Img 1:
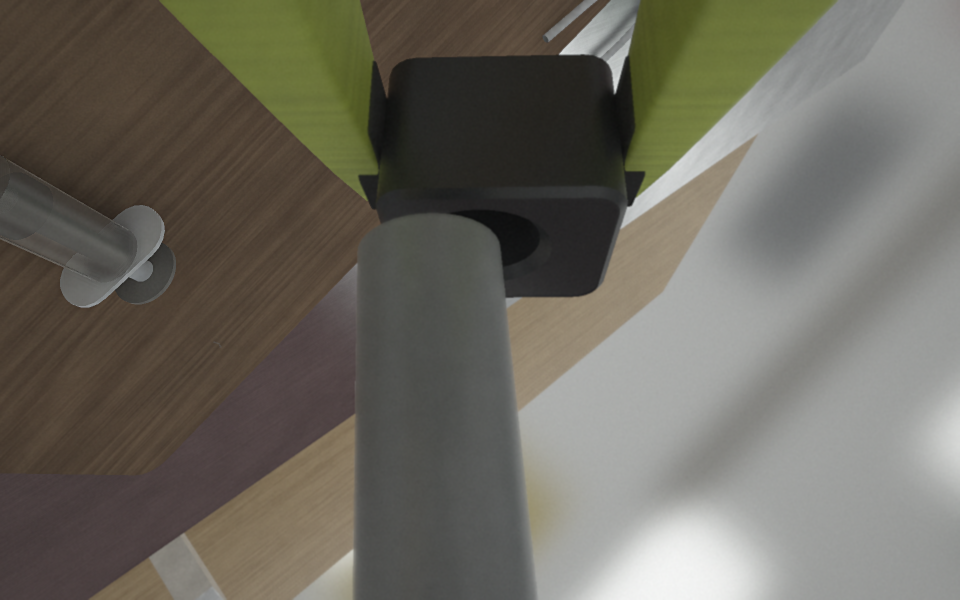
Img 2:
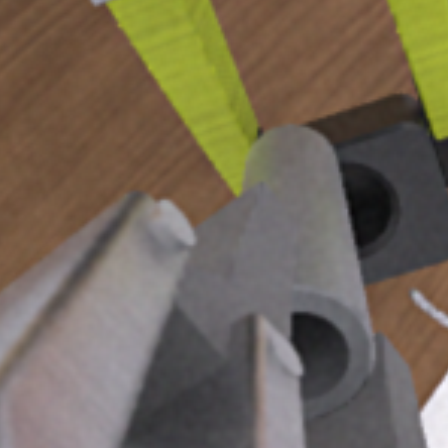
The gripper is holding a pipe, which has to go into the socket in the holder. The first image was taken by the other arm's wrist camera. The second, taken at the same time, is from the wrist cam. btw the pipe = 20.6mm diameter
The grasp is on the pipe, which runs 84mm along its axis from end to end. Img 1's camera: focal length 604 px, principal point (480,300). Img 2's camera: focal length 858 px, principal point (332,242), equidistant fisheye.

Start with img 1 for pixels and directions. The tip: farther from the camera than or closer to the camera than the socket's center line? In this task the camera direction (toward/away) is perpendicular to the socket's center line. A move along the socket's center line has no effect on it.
Closer

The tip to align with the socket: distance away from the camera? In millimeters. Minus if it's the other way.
17.2

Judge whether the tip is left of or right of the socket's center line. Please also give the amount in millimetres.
Left, 8.2 mm

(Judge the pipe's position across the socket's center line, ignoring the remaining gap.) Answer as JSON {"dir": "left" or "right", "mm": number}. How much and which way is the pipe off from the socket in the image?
{"dir": "left", "mm": 8.2}

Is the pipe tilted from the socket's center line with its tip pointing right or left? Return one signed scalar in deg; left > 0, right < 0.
5.1

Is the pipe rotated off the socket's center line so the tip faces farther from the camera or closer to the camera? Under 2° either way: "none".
none
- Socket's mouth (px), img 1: (480,249)
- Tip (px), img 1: (429,254)
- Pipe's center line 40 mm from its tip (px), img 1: (443,550)
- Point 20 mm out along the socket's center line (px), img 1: (479,354)
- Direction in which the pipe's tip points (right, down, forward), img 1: [-0.08, -0.89, 0.44]
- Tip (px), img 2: (291,169)
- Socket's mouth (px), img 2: (347,212)
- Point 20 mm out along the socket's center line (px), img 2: (346,246)
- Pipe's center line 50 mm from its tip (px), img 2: (294,257)
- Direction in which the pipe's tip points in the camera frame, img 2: [-0.05, -0.37, 0.93]
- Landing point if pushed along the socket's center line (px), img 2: (295,154)
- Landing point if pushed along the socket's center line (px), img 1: (432,190)
